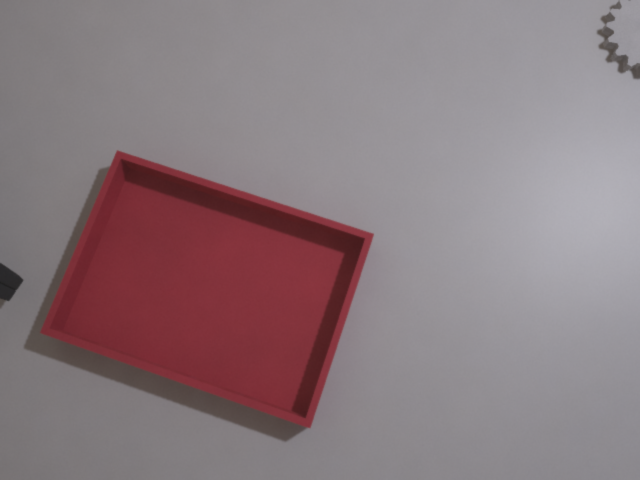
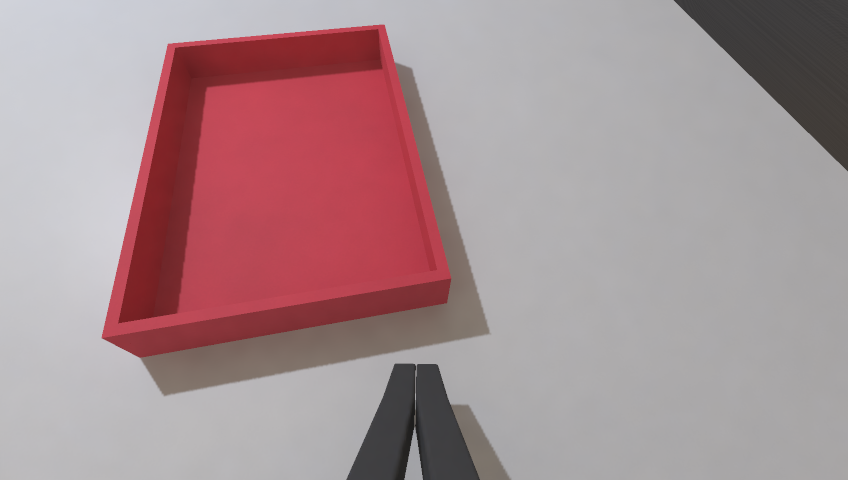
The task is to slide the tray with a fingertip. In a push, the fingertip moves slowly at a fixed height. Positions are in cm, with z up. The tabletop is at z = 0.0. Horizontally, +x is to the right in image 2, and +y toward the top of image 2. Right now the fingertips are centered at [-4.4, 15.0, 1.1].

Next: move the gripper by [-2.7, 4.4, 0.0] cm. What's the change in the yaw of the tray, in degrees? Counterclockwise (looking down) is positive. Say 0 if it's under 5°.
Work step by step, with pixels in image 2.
The push goes from [415, 379] to [344, 256].
In image 2, it goes mostly up.
The center of mass is at [290, 162]. Projected to the push's height, it's at [287, 154].
The push's line passes through the center of mass.
Pushing up, through the center of mass, slides it with almost no turn.
Answer: 0

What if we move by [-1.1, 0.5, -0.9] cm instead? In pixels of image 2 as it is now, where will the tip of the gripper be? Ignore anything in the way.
[383, 370]
